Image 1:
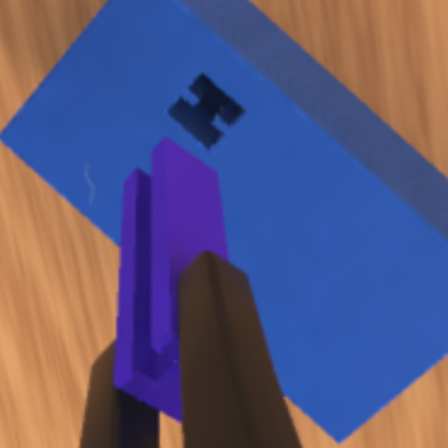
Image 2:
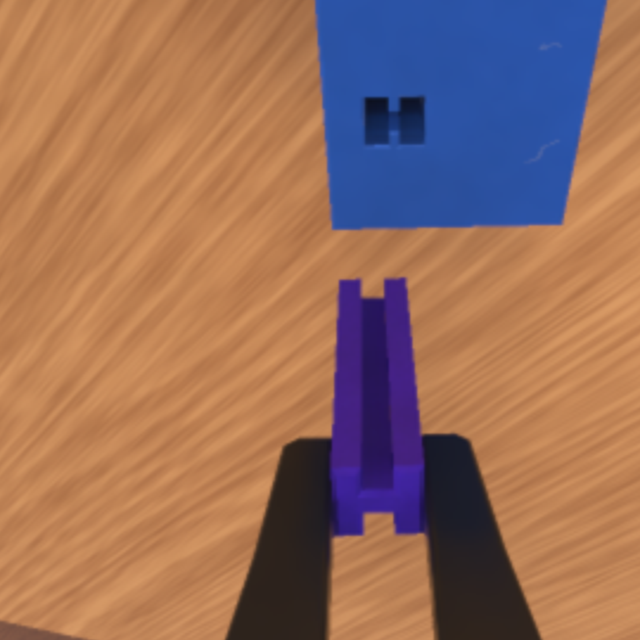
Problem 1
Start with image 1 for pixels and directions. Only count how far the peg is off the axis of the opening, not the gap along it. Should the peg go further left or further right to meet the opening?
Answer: left

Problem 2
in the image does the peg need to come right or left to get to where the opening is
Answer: left

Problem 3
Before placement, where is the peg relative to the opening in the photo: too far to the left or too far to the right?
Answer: It's too far to the right.

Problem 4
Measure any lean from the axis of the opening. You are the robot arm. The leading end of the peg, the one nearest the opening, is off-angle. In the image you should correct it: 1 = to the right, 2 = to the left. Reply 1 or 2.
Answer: 1

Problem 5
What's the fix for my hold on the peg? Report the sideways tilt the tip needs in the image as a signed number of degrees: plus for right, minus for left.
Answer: 14.0°

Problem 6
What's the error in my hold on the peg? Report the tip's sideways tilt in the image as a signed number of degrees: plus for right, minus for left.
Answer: -14.0°

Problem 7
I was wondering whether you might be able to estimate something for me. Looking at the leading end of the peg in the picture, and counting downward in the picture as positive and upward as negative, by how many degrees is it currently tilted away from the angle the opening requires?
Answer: -12.3°

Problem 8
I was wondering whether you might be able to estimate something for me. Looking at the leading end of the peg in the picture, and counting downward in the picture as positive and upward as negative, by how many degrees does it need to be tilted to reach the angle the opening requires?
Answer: +12.3°

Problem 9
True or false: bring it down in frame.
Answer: True

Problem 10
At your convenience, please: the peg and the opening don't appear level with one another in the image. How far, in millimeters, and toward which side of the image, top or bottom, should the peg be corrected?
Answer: Toward the bottom, 3 mm

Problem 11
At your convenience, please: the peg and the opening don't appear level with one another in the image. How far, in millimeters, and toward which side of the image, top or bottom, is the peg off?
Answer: Toward the top, 3 mm
